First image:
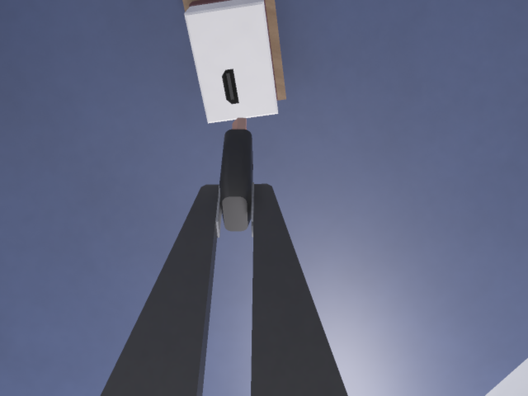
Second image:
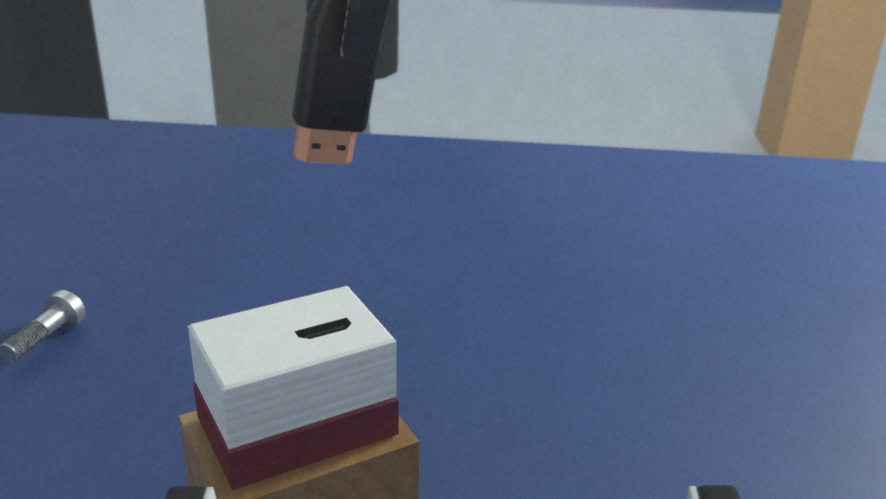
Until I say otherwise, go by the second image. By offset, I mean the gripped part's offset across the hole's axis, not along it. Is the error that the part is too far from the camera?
Yes
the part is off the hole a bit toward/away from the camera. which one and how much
away, 6 mm
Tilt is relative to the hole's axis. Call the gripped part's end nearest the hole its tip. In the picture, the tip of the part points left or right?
left
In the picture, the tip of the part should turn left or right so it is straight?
right
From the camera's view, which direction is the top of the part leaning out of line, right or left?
Right
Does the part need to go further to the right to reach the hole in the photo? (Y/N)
N
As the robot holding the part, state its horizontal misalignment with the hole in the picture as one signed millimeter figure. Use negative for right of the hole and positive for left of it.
-1 mm
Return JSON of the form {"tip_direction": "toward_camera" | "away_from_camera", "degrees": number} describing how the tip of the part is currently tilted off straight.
{"tip_direction": "toward_camera", "degrees": 2}
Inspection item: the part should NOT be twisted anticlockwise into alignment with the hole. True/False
False
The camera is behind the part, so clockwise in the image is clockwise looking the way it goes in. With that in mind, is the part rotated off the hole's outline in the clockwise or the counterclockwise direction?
It's rotated off in the clockwise direction.
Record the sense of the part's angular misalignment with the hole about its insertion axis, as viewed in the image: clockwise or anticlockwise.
clockwise
